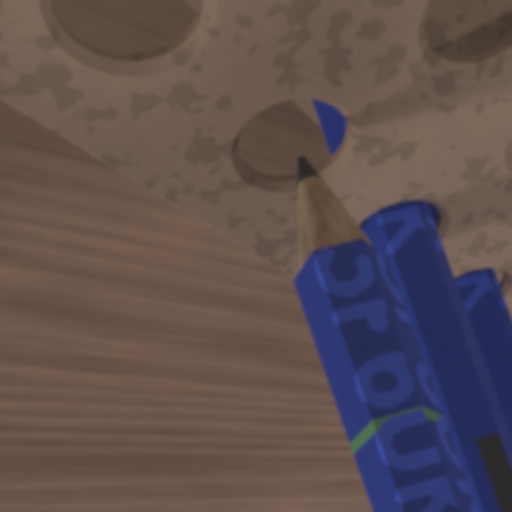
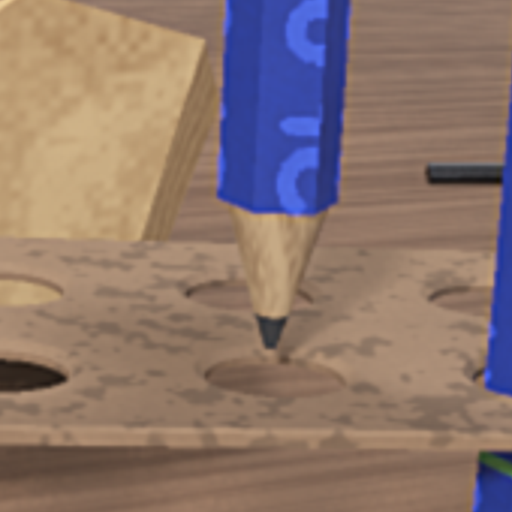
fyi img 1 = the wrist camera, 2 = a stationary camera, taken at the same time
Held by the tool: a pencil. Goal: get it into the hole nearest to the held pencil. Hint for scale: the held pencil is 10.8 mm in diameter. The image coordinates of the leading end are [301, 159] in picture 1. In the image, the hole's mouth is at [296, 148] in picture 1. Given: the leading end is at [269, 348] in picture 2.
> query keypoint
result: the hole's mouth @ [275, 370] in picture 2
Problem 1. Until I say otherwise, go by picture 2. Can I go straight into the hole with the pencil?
Yes. It's lined up and straight, so guide it straight in.
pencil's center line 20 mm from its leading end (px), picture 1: [358, 319]
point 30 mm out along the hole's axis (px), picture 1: [379, 388]
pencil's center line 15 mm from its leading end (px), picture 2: [278, 186]
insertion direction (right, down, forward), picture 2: [-0.08, 0.92, 0.37]
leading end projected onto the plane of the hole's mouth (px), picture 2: [268, 368]
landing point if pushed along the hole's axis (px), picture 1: [296, 143]
